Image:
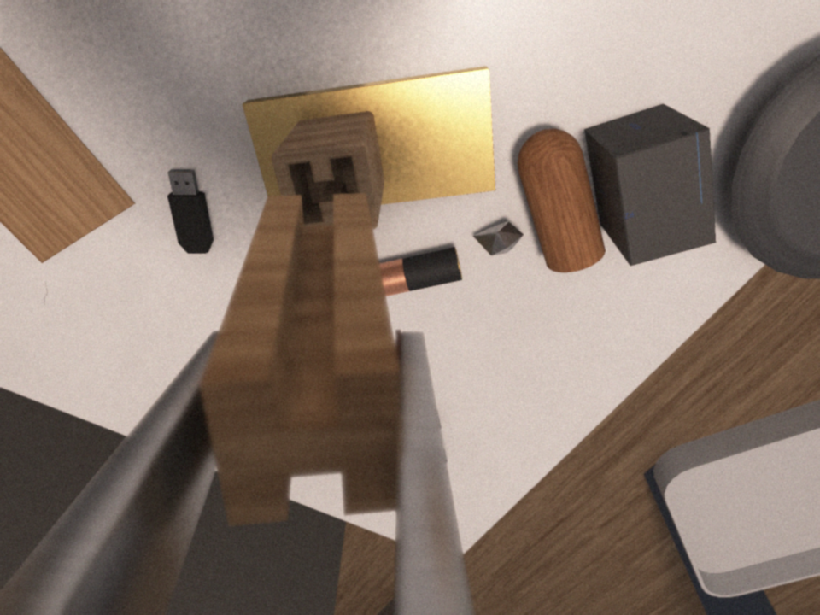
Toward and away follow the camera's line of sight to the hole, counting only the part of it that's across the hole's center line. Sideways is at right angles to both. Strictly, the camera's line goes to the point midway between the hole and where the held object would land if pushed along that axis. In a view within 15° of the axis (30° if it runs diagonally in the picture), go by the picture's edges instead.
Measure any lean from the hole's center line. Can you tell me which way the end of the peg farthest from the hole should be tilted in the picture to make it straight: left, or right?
Left
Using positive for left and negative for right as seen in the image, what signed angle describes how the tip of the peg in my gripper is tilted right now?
6°
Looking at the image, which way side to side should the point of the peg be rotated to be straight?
Right
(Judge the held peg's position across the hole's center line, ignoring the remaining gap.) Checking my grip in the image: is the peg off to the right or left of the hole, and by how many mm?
Right, 4 mm
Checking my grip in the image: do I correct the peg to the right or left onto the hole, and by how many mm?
Left, 4 mm
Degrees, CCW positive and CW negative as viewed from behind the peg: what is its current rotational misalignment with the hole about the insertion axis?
-8°
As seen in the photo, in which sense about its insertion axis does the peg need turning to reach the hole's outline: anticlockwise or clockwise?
anticlockwise
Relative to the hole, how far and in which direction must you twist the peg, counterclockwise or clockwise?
Twist it 8° counterclockwise.
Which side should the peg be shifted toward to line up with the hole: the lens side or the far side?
the far side
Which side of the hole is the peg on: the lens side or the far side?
the lens side
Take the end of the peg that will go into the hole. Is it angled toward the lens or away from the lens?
Away from the lens
